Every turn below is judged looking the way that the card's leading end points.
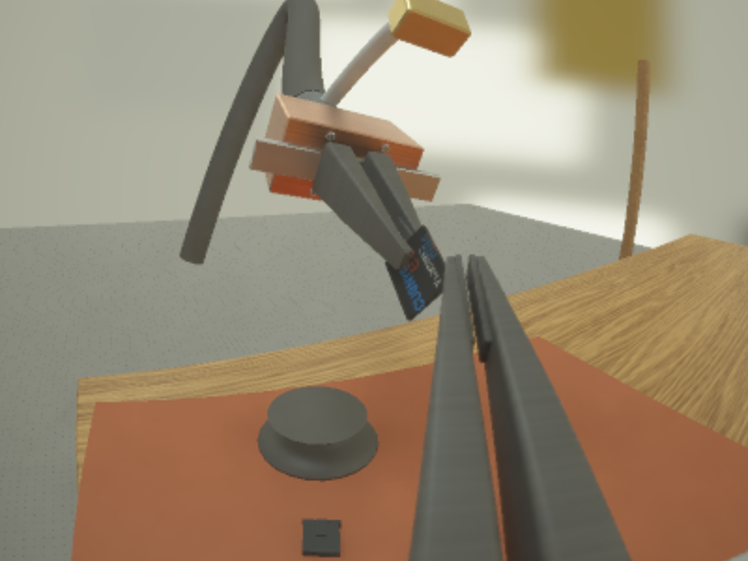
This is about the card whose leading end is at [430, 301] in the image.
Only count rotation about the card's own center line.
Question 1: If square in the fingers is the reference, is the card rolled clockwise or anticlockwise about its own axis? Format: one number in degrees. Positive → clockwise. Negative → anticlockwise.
-20
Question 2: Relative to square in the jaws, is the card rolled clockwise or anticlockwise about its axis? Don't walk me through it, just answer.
anticlockwise
